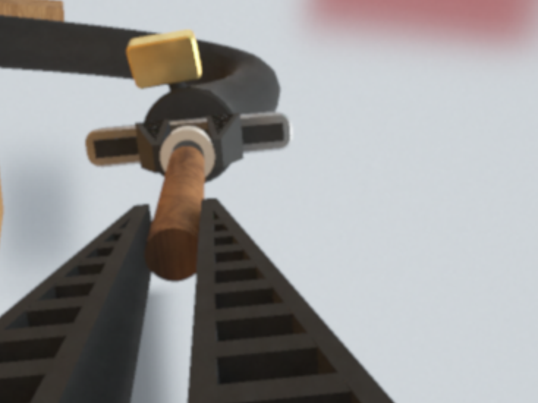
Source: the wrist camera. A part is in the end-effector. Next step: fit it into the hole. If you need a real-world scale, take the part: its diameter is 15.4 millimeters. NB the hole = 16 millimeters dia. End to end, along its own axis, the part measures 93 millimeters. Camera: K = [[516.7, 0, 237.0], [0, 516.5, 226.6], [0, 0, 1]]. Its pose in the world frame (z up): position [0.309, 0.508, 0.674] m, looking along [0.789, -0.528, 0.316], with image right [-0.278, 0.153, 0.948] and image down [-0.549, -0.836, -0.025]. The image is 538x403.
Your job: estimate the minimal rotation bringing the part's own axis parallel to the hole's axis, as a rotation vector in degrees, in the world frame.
[2, 0, -8]
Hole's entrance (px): (187, 156)
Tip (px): (186, 164)

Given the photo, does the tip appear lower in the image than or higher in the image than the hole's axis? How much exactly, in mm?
Lower, 0.2 mm
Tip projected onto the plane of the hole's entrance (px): (187, 157)
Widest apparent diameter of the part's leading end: 36 px
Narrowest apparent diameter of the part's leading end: 35 px

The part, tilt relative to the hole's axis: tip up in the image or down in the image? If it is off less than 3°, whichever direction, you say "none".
Up
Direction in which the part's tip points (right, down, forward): [-0.06, -0.37, 0.93]
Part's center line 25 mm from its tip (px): (184, 180)

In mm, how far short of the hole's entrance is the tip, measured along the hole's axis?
Unclear when looking along the axis: roughly 8 to 34 mm. A side view would settle it.
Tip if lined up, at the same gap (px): (186, 163)

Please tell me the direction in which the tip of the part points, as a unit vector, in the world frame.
[0.95, -0.19, 0.25]
